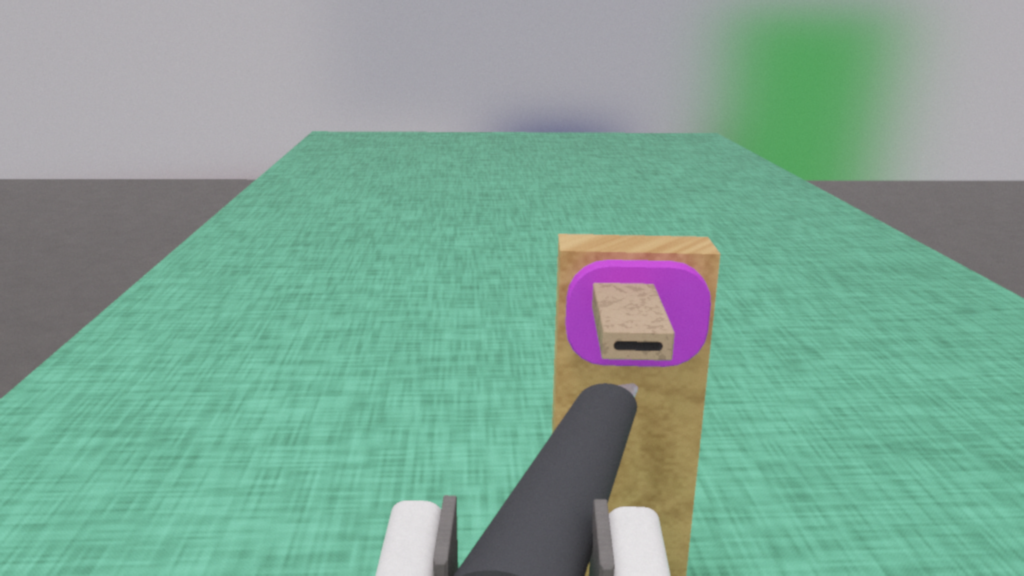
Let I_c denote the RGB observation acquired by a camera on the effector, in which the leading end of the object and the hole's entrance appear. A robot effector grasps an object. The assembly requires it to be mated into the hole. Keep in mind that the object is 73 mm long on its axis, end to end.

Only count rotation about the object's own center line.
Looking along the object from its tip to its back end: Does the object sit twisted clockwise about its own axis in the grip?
yes
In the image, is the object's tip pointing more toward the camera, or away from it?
away
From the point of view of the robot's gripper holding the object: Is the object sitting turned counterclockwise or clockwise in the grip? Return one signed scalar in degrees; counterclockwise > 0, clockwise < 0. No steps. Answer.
17
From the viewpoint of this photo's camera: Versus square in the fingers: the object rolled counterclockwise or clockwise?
counterclockwise
